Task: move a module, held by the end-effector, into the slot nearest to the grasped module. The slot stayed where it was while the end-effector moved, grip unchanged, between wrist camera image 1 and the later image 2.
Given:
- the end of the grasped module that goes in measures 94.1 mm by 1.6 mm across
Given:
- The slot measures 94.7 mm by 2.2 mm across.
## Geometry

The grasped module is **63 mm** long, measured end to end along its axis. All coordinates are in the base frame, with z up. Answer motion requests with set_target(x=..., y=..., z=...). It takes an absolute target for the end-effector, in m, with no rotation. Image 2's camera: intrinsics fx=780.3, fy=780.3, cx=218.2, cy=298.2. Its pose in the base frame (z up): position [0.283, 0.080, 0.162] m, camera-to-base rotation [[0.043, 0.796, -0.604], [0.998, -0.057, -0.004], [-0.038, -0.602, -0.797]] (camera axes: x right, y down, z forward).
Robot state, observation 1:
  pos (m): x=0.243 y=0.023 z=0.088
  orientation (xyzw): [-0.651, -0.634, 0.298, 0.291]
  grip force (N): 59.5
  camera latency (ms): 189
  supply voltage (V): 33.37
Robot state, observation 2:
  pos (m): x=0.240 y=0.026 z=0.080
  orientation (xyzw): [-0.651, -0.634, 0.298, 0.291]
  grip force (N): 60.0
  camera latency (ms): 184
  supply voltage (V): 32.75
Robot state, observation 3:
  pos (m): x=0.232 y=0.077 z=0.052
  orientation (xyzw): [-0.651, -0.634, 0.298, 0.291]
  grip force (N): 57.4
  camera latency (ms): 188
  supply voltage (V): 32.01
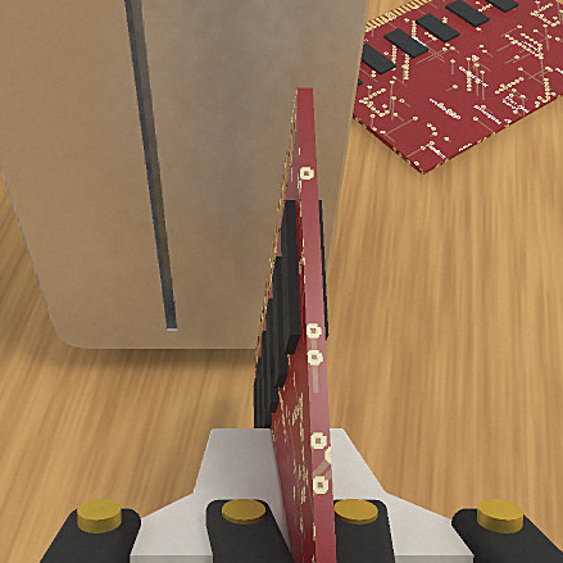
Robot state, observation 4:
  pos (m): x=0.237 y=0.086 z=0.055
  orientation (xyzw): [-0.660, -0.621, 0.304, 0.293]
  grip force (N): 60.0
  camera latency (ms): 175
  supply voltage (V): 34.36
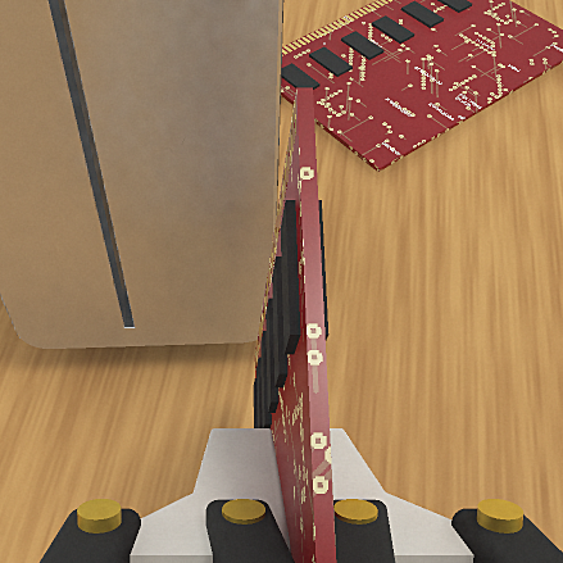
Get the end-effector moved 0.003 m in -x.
set_target(x=0.234, y=0.086, z=0.055)
